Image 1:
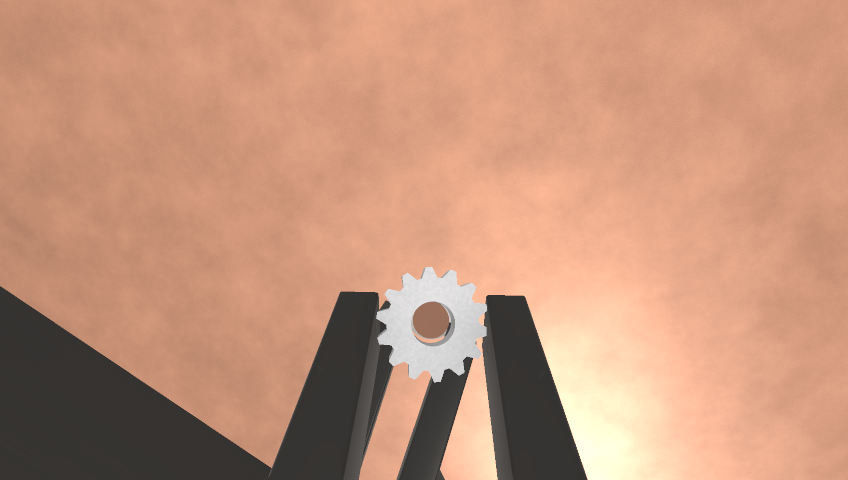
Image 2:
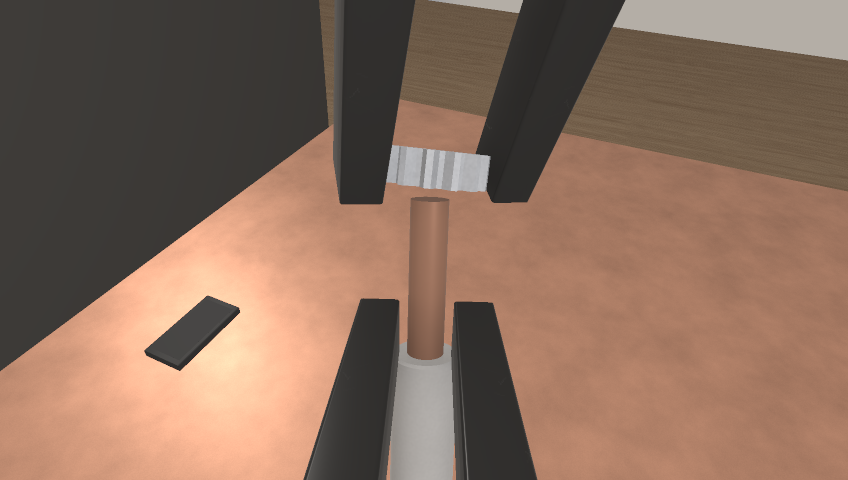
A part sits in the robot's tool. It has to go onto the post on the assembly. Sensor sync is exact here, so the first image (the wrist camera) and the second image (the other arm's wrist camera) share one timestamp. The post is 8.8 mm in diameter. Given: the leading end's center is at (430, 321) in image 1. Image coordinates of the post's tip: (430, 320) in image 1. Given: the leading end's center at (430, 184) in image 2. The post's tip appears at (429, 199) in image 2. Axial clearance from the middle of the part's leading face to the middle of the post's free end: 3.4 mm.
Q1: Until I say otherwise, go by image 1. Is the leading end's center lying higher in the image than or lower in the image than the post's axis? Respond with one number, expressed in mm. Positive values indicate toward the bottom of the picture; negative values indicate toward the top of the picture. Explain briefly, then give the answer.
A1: Leading end at (430, 321), post at (430, 320)
Gap along the axis ≈ 3.4 mm
Pushed straight on, it lands at (430, 321)
Its miss has a component of 0.9 px toward the bottom of the picture
Scale that way ≈ 4.18 px/mm
Offset = 0.9 / 4.18 = 0.2 mm
Answer: 0.2
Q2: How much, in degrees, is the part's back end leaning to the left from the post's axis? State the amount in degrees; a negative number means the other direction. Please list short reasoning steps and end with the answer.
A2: Leading end at (430, 321)
10 mm back along its center line: (434, 324)
If it were straight, that would be at (430, 324)
The difference has a component of 3.8 px to the right
At about 4.65 px/mm, that's 3.8 / 4.65 = 0.8 mm
Its back end leans asin(0.8 / 10) = 5° that way, so its leading end points to the left
Answer: -5
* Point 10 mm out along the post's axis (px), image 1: (430, 322)
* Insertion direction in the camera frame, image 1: [0.02, 0.11, 0.99]
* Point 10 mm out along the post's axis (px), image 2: (431, 154)
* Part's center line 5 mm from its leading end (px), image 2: (432, 161)
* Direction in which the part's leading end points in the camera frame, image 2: [-0.11, 0.98, 0.19]
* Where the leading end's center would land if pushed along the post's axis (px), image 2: (429, 199)
